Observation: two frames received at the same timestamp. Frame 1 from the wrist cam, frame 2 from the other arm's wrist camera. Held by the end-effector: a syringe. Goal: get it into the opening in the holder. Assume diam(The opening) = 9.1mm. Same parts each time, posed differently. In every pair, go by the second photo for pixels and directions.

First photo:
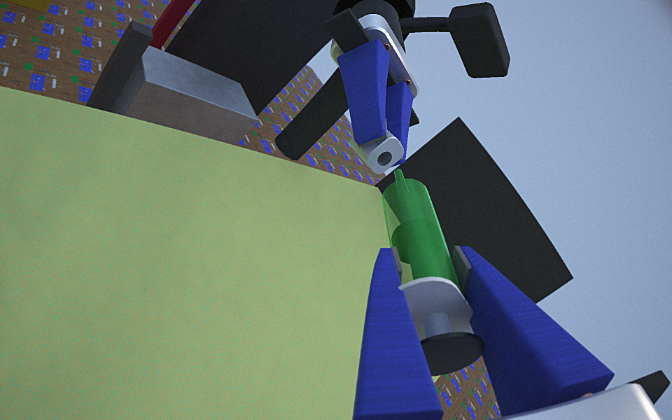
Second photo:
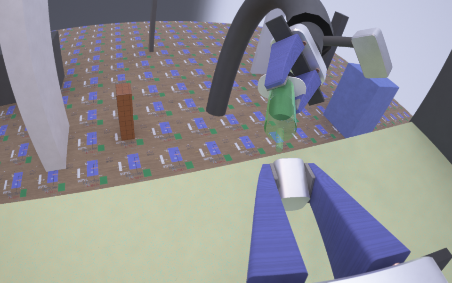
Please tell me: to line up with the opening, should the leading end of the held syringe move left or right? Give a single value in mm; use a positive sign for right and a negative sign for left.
+1.5
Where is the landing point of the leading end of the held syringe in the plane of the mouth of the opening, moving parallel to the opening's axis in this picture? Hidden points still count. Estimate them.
x=281, y=168
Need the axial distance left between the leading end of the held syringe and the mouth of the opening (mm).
12.6

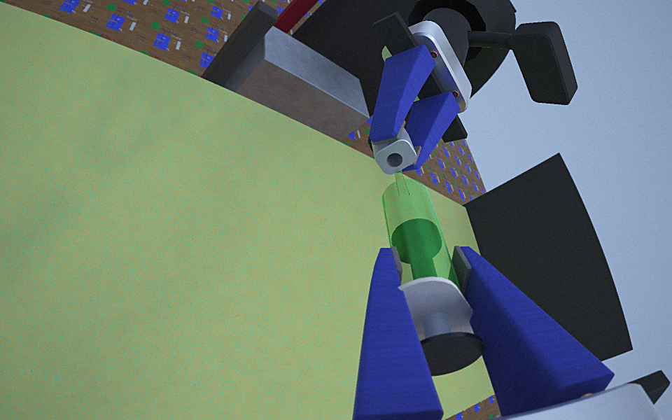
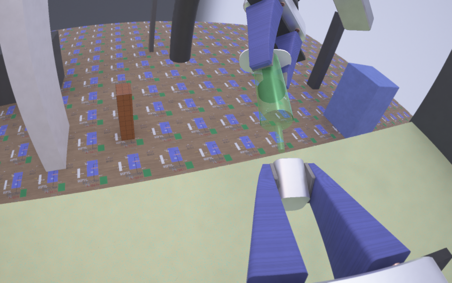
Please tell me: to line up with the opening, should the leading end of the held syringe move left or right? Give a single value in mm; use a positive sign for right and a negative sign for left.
0.0
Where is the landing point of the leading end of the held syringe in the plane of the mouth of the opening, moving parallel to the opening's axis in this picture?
x=284, y=168
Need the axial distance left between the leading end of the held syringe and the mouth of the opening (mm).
12.0

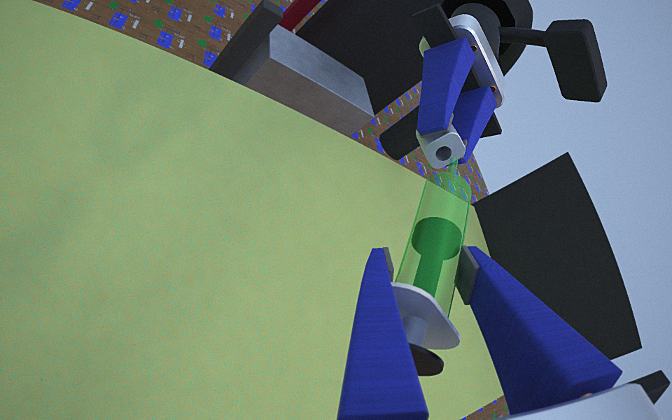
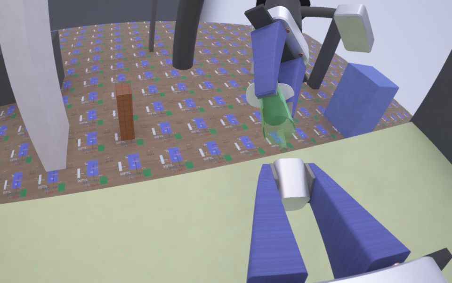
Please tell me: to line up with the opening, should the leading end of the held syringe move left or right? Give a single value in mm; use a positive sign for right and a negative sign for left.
-1.4
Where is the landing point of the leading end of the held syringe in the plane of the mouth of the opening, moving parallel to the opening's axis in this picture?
x=286, y=165
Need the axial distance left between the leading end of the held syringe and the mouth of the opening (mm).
10.6

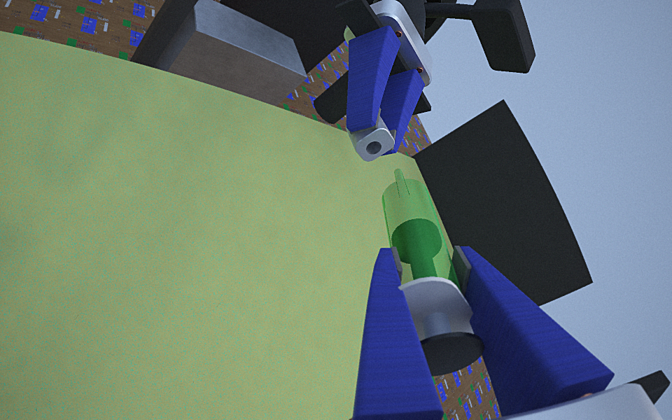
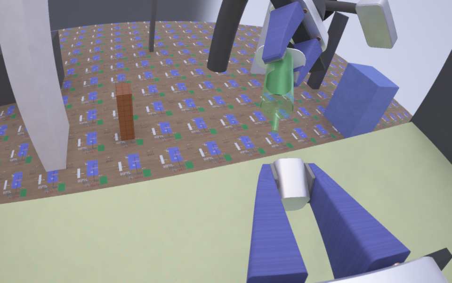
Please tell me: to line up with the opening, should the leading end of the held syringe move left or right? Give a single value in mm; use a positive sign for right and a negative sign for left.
+2.7
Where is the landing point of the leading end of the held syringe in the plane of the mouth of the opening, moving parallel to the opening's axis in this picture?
x=278, y=164
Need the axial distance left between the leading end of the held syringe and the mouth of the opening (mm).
22.2
